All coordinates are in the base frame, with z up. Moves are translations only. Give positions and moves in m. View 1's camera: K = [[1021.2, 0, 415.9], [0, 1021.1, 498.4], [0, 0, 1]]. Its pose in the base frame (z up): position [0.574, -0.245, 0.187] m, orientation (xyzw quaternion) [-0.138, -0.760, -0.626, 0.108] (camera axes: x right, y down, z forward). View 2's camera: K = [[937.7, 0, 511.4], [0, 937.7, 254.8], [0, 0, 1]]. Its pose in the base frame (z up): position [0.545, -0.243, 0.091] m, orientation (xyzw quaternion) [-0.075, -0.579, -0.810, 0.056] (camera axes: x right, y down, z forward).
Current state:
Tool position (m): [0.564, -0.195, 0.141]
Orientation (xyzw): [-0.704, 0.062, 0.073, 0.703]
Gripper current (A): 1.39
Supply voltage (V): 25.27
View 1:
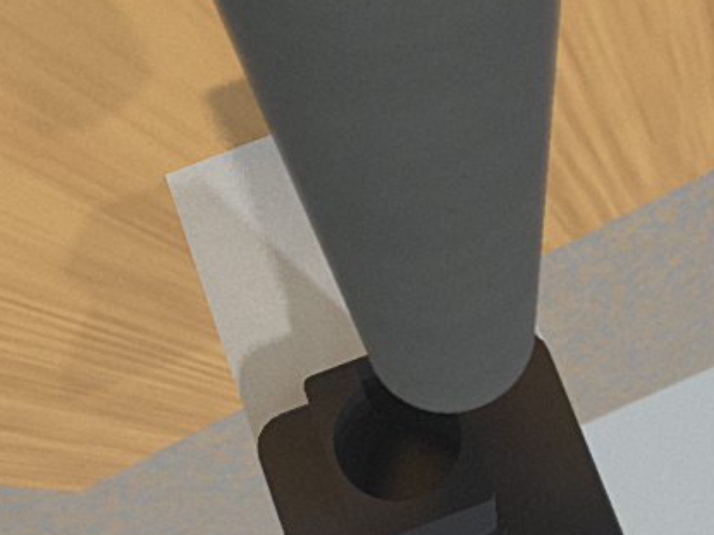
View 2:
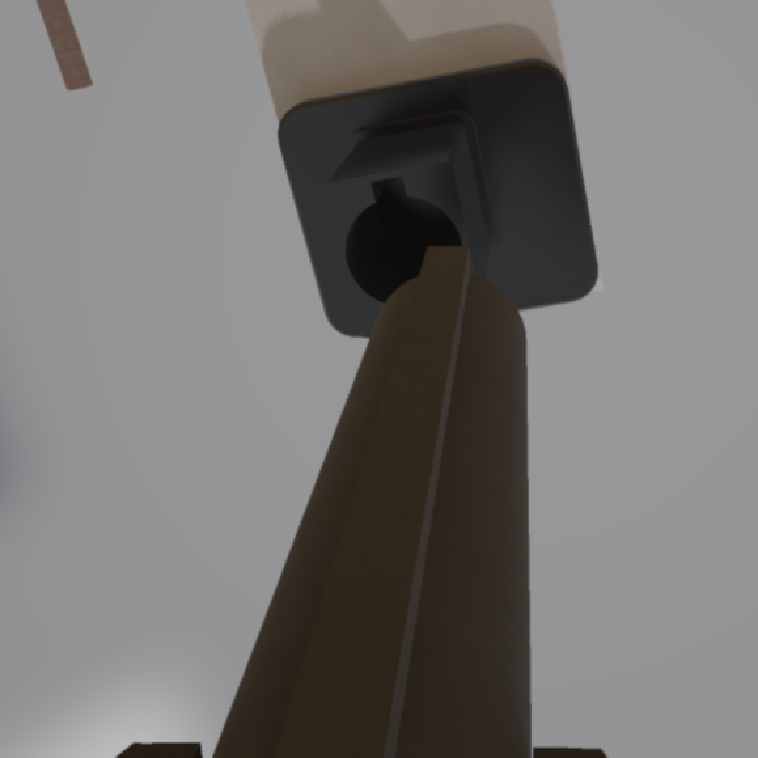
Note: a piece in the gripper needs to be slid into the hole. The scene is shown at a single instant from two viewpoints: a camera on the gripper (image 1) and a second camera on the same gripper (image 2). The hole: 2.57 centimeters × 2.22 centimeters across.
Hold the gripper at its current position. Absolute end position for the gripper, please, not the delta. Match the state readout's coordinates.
[0.564, -0.195, 0.141]
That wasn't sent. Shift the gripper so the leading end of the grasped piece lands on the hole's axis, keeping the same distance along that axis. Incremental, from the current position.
[0.012, 0.000, -0.001]
